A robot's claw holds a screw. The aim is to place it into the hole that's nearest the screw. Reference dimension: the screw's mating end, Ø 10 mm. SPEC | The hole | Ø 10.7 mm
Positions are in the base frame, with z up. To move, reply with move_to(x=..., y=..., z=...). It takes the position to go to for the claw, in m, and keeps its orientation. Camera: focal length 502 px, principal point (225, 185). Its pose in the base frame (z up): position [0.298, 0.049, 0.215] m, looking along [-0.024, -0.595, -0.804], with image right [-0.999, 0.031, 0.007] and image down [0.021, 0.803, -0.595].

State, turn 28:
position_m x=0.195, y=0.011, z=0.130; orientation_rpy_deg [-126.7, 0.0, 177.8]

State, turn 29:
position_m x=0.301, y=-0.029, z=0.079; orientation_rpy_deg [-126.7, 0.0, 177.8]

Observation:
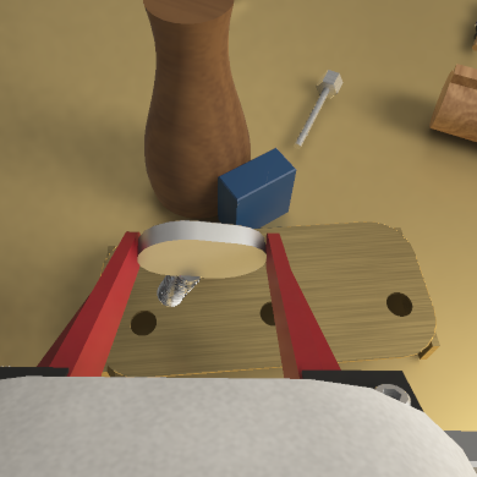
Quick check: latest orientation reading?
[-126.7, 0.0, 177.8]
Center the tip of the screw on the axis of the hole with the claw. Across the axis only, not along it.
move_to(x=0.314, y=-0.028, z=0.079)
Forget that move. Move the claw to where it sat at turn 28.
move_to(x=0.195, y=0.011, z=0.130)
